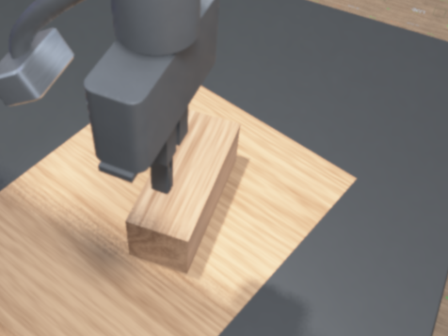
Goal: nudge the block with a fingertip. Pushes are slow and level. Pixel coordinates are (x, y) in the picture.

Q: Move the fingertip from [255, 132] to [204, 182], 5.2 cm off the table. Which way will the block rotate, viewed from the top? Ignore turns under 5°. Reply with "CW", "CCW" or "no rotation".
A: no rotation
